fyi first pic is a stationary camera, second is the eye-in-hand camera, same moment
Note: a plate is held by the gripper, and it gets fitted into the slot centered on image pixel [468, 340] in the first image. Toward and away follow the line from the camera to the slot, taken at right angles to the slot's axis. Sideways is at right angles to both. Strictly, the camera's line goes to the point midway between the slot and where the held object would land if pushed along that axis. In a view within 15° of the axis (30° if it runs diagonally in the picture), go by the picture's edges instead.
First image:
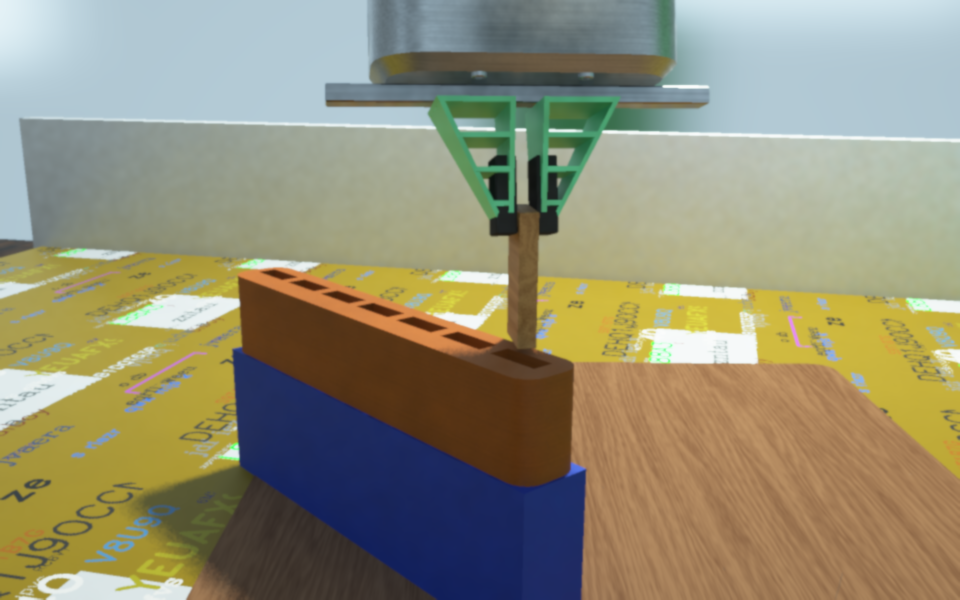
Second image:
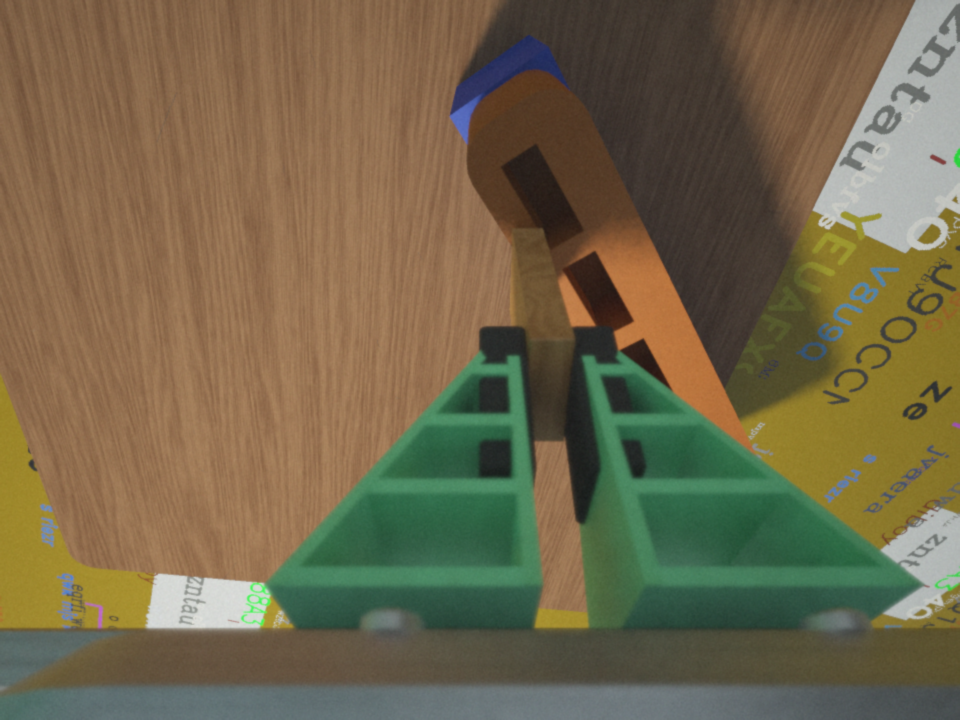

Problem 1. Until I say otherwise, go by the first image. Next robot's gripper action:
Roll the plate 33 deg counterclockwise, as seen from its back end. Move the plate 18.4 mm left and 4.0 mm away from the camera. Then slide it straight in.
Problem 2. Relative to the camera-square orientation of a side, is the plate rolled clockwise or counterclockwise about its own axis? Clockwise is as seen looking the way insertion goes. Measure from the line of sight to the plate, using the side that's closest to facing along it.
Counterclockwise
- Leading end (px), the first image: [521, 340]
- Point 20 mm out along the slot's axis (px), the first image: [468, 284]
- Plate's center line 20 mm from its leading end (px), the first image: [522, 284]
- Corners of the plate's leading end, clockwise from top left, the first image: [507, 332], [524, 332], [536, 348], [517, 349]
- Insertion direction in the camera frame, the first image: [-0.01, 0.97, 0.25]
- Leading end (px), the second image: [525, 270]
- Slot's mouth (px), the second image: [599, 296]
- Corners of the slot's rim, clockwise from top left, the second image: [561, 269], [595, 250], [634, 321], [602, 337]
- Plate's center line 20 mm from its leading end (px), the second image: [533, 313]
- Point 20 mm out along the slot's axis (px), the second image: [618, 340]
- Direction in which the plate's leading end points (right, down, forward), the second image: [-0.01, -0.54, 0.84]
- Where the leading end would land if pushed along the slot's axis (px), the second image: [524, 267]
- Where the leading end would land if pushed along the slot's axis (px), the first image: [521, 344]
